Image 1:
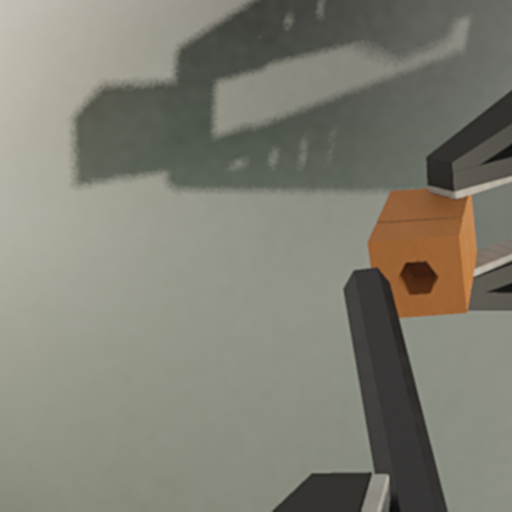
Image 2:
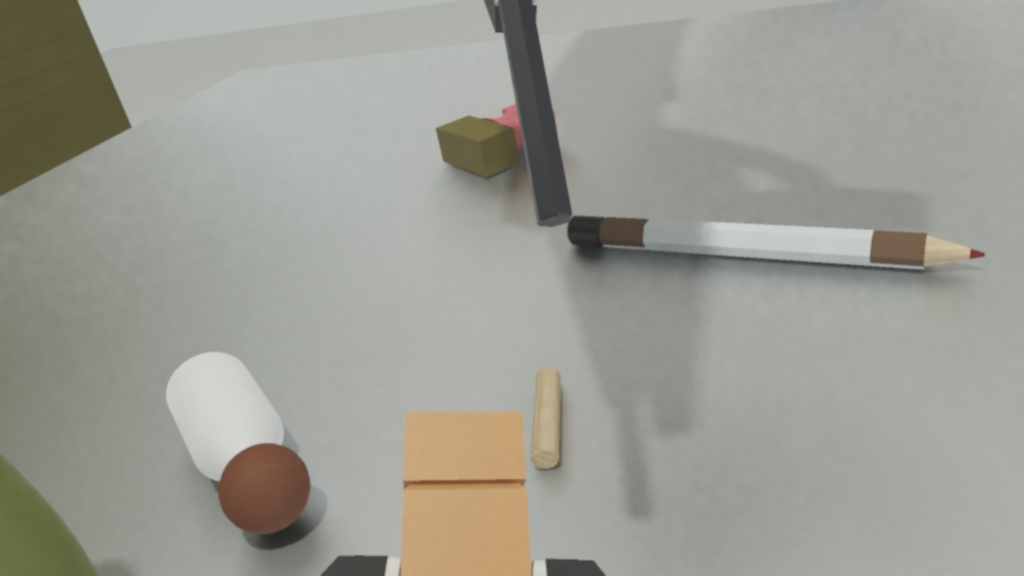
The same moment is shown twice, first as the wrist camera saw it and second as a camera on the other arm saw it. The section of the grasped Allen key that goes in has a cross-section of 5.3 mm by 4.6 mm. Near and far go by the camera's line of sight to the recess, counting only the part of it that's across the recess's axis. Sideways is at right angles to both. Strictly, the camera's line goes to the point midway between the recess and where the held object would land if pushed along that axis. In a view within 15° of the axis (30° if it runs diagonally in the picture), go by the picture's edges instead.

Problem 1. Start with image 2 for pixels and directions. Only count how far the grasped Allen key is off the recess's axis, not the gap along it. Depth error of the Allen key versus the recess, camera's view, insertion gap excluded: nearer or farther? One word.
farther

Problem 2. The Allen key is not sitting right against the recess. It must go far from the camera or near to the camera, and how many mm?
Near to the camera, by 2.4 mm.

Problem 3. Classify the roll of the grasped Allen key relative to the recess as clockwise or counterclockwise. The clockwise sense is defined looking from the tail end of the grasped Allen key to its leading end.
Clockwise

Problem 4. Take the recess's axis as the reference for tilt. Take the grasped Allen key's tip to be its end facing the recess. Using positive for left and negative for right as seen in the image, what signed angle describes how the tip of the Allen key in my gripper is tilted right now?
-6°

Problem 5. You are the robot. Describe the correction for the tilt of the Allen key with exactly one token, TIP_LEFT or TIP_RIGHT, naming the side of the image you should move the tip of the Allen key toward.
TIP_LEFT

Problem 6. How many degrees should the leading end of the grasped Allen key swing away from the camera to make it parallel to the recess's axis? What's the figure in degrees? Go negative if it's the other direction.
-16

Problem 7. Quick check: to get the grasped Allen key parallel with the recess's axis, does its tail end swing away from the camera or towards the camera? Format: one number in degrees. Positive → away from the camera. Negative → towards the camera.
16

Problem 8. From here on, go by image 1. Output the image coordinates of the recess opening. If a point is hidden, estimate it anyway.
(417, 278)

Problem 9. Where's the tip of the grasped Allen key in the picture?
(366, 284)

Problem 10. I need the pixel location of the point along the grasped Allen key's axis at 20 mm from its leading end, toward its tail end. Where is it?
(388, 388)

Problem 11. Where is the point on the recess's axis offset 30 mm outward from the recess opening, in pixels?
(387, 381)

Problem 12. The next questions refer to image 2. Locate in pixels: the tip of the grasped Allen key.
(555, 221)

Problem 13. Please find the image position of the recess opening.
(461, 433)

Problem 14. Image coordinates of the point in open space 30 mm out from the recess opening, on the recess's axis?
(458, 219)

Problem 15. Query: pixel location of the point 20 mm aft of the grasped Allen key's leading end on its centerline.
(531, 90)

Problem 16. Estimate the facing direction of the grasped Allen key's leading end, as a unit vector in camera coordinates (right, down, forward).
[0.16, 0.96, -0.25]

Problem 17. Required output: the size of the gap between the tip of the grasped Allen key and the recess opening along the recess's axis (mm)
30.6 mm

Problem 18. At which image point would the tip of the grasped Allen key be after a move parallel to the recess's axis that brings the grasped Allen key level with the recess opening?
(573, 435)

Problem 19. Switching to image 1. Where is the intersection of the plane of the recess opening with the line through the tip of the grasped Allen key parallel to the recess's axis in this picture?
(402, 195)

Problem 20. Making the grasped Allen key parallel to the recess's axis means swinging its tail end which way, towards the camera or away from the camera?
Towards

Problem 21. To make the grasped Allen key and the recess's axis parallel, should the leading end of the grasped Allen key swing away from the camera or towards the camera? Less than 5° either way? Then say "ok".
ok
